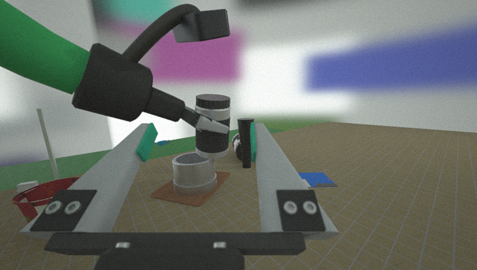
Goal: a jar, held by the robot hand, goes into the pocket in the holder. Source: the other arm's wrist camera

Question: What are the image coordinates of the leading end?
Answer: (212, 151)
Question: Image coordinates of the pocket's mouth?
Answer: (193, 157)
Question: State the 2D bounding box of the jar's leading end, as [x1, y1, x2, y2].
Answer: [197, 145, 226, 159]
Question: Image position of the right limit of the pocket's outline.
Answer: (210, 156)
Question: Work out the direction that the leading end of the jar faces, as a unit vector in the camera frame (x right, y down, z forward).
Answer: [-0.08, 0.92, 0.39]
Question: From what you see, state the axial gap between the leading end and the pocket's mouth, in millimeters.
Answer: 6.8 mm
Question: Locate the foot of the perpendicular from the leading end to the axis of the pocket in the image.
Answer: (193, 153)
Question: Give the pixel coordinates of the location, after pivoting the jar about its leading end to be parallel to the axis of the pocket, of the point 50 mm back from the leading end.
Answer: (210, 121)
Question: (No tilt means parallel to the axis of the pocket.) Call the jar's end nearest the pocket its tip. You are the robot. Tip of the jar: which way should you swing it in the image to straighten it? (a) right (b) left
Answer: a
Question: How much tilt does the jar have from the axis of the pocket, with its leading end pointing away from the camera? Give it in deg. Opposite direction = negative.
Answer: 12
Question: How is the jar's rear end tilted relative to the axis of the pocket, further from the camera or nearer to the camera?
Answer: nearer
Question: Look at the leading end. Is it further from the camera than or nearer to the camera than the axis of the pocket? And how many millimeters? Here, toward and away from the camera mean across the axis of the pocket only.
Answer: Unclear from this view: somewhere between 3.0 mm nearer and 18.0 mm further. A closer look or another angle would help.
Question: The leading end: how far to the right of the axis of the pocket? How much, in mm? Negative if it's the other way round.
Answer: 30.7
